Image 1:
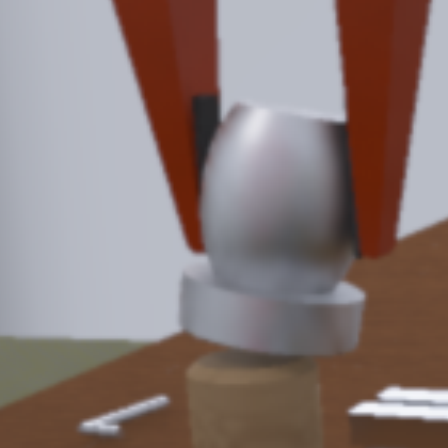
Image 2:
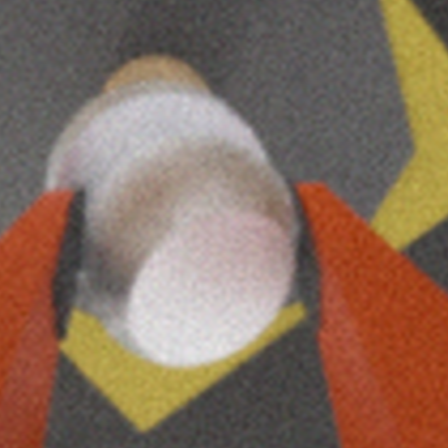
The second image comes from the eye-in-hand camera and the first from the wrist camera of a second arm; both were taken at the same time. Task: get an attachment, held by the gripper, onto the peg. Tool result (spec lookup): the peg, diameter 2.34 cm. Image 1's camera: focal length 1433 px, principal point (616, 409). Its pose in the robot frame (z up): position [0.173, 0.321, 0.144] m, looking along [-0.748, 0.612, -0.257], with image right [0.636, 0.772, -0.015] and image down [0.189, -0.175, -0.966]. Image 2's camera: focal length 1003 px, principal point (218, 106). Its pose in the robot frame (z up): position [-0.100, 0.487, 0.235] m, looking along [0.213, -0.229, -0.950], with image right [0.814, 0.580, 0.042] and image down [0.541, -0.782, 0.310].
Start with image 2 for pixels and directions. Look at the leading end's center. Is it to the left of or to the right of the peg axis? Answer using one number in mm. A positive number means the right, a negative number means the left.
0.3
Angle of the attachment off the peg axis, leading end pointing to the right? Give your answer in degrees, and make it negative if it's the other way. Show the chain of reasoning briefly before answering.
Leading end at (153, 182)
30 mm back along its center line: (193, 253)
If it were straight, that would be at (149, 272)
The difference has a component of 43.2 px to the right
At about 7.86 px/mm, that's 43.2 / 7.86 = 5.5 mm
Its back end leans asin(5.5 / 30) = 11° that way, so its leading end points to the left
So: -11
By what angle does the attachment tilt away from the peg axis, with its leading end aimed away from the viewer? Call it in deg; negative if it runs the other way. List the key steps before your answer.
Leading end at (153, 182)
30 mm back along its center line: (193, 253)
If it were straight, that would be at (149, 272)
The difference has a component of 17.8 px toward the viewer
At about 7.1 px/mm, that's 17.8 / 7.1 = 2.5 mm
Its back end leans asin(2.5 / 30) = 5° that way, so its leading end points away from the viewer
So: 5
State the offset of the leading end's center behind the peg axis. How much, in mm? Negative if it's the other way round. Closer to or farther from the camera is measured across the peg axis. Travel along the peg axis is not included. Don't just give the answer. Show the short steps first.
Image 2: leading end at (153, 182), peg at (150, 206)
Image 1: leading end at (268, 333), peg at (251, 357)
Let g be the gap along the axis, d the offset away from image 2's camera, and s the offset to the right in image 2
s ≈ 0.3 mm
In image 2 it looks -3.8 mm out along the axis: 0.4 g + 0.92 d = -3.8
In image 1 it looks 4.3 mm out along the axis: 0.98 g - 0.18 d - 0.12 s = 4.3
Solving: g = 3.4 mm, d = -5.6 mm
So: -5.6
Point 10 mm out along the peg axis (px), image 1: (247, 303)
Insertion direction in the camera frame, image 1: [0.02, 0.97, 0.26]
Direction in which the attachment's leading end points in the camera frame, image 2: [-0.23, -0.23, 0.94]
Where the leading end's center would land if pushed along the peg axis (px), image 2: (154, 173)
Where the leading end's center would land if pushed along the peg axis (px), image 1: (269, 351)
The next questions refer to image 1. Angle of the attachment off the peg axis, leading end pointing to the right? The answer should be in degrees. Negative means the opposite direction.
-11
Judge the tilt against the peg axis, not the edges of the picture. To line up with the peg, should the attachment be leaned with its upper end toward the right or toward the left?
Its upper end should be leaned toward the left.
